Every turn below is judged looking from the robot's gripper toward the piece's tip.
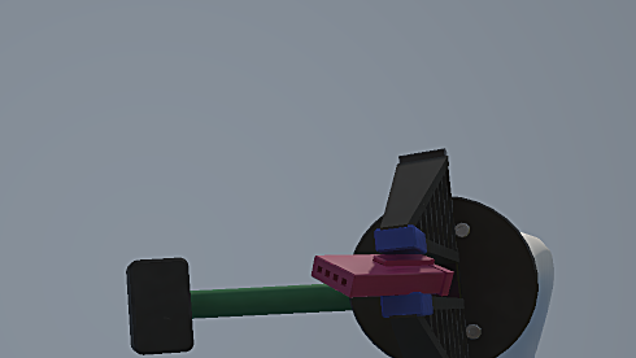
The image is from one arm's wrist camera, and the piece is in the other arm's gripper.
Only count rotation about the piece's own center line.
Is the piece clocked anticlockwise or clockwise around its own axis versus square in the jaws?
anticlockwise
